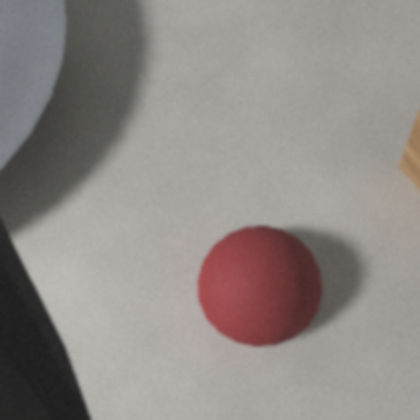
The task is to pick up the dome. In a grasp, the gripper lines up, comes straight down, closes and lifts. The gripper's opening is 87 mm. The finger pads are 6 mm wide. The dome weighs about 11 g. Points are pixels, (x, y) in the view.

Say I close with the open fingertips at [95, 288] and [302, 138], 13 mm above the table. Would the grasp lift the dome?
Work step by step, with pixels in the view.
Way in: clear.
Between the pads: nothing. They close 10 mm to the side of it.
Answer: No
